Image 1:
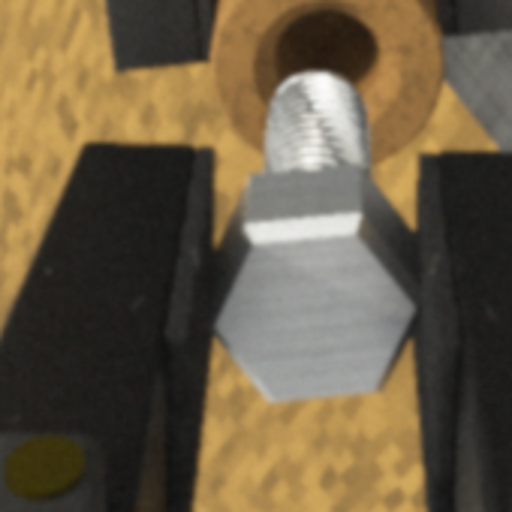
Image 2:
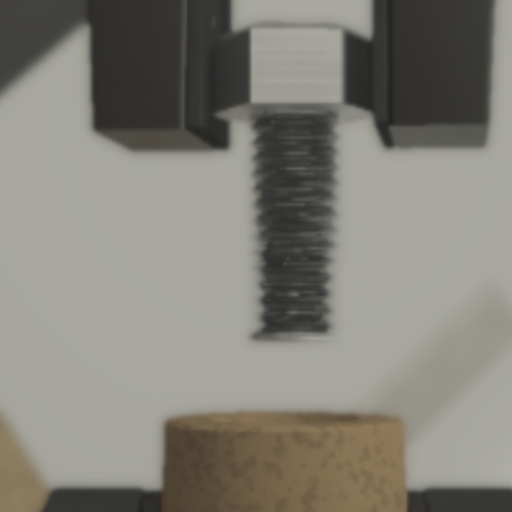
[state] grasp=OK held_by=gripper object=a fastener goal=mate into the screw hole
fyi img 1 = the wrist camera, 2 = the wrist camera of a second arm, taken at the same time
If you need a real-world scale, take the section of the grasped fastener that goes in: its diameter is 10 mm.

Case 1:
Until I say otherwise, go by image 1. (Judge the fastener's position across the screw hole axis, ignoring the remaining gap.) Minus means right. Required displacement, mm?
-0.9 mm

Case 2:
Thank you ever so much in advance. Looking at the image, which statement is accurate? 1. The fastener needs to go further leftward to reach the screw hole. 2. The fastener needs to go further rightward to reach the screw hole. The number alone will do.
2

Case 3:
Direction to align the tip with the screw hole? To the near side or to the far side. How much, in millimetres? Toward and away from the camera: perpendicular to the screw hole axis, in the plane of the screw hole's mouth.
near side, 1.3 mm
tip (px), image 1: [318, 115]
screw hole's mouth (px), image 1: [327, 68]
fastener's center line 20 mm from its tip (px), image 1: [316, 232]
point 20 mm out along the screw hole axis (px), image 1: [327, 172]
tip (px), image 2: [294, 341]
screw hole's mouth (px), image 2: [284, 418]
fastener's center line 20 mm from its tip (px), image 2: [295, 145]
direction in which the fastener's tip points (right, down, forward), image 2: [0.00, 0.99, -0.17]
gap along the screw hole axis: 7.4 mm
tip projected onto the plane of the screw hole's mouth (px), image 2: [294, 417]
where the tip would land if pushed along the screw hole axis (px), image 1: [318, 80]

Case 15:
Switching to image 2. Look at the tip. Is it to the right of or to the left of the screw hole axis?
right

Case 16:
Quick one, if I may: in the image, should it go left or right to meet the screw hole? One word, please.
left
